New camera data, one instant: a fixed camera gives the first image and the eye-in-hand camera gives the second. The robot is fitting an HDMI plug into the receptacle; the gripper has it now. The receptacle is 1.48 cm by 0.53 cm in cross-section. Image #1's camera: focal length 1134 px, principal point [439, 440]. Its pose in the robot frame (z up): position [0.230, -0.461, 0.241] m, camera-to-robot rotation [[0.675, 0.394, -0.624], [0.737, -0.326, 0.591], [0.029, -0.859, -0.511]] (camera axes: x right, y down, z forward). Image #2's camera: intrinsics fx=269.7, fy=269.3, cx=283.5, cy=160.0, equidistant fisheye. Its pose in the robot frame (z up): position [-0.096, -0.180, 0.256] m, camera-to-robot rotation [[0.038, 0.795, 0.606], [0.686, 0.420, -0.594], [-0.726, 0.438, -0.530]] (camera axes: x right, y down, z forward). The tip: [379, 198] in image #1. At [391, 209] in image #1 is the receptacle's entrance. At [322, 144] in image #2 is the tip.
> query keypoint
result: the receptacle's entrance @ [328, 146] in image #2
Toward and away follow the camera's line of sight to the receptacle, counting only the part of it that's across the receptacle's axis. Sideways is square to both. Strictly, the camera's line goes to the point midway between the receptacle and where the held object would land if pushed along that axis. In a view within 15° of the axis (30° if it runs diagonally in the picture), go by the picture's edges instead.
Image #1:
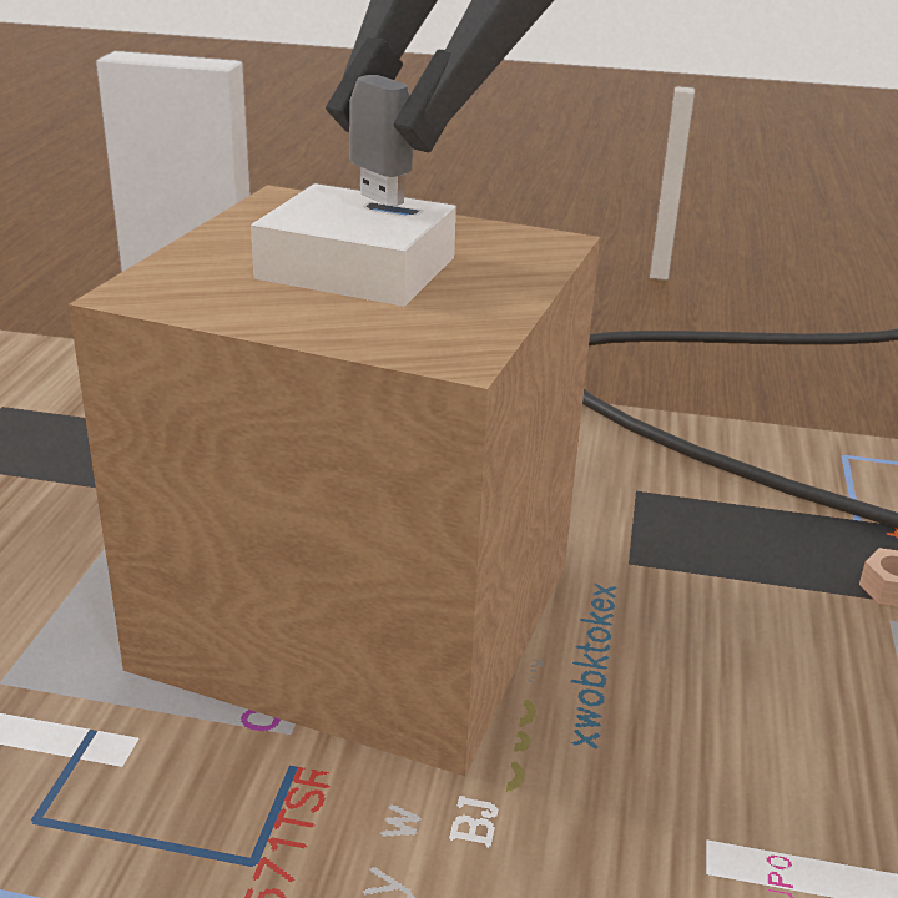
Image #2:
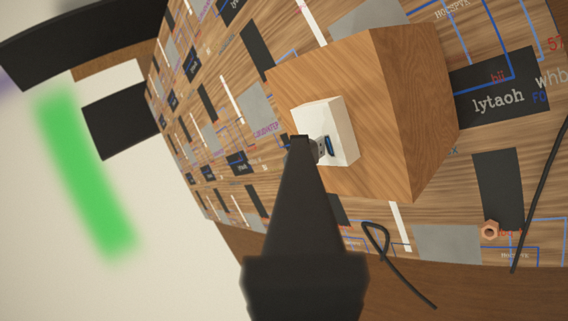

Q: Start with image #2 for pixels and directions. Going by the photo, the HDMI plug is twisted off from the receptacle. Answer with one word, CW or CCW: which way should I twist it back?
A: CCW
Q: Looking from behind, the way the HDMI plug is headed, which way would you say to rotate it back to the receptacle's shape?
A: Counterclockwise.
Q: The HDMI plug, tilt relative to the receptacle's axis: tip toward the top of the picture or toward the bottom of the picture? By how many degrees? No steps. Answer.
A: up, 1°
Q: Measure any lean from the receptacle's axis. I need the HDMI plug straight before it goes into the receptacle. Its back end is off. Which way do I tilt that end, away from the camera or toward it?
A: Toward the camera.
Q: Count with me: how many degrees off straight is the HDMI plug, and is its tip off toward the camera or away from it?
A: 3 degrees, toward the camera.
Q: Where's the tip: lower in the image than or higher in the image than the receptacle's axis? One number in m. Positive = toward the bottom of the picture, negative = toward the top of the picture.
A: -0.0032
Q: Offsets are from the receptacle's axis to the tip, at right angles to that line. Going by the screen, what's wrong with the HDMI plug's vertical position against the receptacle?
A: It's high
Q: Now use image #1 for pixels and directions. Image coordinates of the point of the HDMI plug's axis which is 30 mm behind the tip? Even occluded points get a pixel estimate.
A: [382, 86]
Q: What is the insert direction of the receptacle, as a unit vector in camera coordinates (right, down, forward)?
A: [-0.03, 0.86, 0.51]
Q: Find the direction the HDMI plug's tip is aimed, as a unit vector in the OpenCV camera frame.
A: [-0.05, 0.83, 0.55]
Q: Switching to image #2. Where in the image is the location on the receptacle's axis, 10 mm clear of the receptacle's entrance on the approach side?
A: [319, 152]
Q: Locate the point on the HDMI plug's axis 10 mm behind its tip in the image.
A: [312, 151]
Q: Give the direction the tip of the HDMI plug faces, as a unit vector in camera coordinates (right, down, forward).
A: [0.74, -0.47, 0.49]
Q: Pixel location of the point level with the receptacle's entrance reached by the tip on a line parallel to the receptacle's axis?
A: [325, 142]
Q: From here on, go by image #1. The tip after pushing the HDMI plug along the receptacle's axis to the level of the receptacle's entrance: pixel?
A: [379, 209]
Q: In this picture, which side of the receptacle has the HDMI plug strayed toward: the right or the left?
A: It has strayed toward the left.
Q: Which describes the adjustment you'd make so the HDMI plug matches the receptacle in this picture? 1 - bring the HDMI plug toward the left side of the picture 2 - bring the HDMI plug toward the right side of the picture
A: 2
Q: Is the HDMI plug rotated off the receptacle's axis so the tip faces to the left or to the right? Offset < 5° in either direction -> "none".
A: none
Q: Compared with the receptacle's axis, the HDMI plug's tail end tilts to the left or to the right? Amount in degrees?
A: right, 1°
